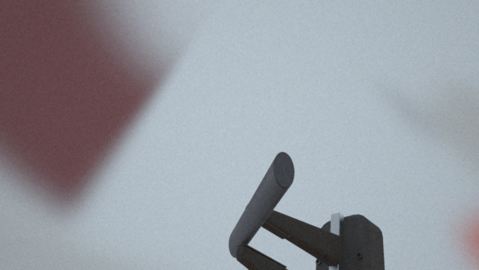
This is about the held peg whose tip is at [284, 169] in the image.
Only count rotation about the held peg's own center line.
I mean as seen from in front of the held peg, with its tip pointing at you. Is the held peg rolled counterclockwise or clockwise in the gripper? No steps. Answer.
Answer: Counterclockwise
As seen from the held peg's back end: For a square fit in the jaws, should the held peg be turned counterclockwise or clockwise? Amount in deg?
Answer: Counterclockwise, 7.2 deg
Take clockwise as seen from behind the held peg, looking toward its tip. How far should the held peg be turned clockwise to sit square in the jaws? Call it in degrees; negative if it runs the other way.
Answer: -7.2
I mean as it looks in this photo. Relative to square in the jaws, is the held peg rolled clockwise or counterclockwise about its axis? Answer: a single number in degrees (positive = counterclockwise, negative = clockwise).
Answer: 7.2
